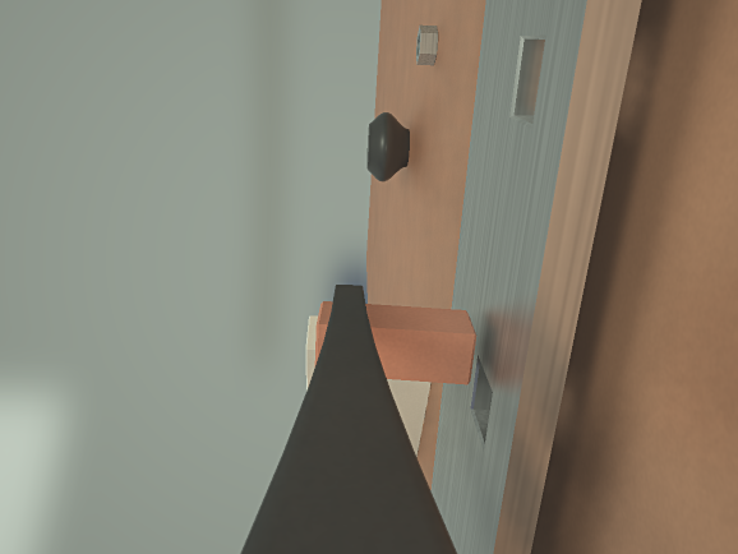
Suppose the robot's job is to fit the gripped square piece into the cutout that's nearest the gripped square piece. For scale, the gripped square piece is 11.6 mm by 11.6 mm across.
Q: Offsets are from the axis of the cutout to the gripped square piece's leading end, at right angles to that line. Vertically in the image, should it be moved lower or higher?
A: Lower
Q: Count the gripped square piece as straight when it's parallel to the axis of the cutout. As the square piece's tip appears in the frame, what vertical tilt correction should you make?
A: Tip tilted up
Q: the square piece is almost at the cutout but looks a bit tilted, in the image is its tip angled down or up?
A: its tip is angled down.
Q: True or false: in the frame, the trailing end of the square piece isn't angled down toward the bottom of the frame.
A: True
